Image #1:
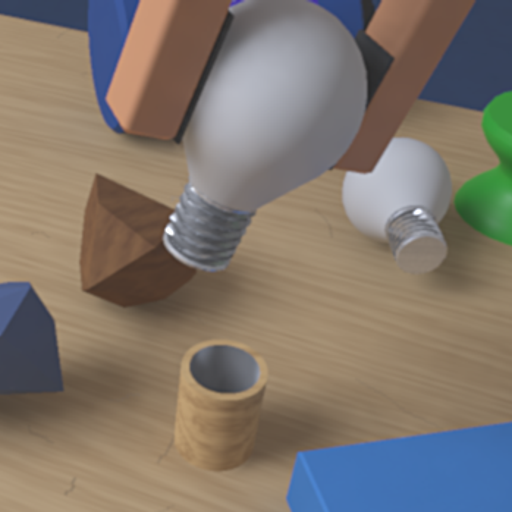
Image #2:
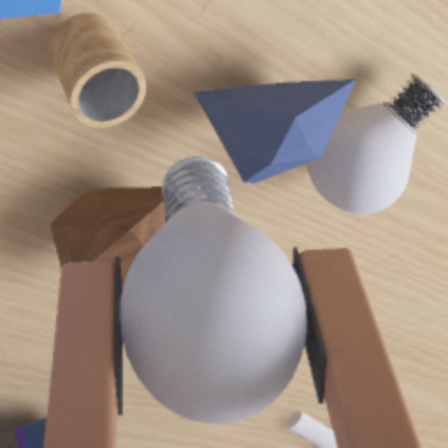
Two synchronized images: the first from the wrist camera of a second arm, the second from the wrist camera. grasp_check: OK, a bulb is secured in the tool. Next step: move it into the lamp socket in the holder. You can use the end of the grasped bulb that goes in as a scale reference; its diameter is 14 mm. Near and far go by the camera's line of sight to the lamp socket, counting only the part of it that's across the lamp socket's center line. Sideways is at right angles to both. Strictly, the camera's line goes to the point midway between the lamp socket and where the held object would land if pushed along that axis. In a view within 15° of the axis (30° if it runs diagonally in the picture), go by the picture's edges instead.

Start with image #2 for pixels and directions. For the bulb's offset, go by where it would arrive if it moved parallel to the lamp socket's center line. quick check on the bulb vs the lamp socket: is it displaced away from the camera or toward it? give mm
away from the camera, 5.1 mm
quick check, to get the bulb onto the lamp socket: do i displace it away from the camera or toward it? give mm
toward the camera, 5.1 mm
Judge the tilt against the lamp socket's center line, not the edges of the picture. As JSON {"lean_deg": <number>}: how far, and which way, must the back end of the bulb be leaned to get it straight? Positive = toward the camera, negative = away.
{"lean_deg": -9}
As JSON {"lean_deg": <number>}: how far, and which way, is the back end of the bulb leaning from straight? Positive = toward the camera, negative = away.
{"lean_deg": 9}
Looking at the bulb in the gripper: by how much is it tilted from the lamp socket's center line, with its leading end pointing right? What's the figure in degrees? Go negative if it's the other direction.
16
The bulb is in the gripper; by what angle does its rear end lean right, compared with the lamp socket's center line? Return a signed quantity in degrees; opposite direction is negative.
-16
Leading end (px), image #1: (195, 250)
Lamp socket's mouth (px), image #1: (224, 368)
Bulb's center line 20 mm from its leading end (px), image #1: (239, 159)
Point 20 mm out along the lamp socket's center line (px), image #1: (235, 297)
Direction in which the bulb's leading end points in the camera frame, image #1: [-0.34, 0.73, 0.60]
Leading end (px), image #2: (195, 181)
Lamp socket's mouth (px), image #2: (109, 94)
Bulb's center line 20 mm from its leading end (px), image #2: (205, 257)
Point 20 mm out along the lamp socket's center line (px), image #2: (136, 148)
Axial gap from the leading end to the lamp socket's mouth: 31.8 mm
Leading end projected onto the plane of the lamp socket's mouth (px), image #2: (143, 93)
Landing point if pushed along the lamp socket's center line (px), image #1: (183, 370)
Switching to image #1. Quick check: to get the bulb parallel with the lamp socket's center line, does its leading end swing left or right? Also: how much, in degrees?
17° right
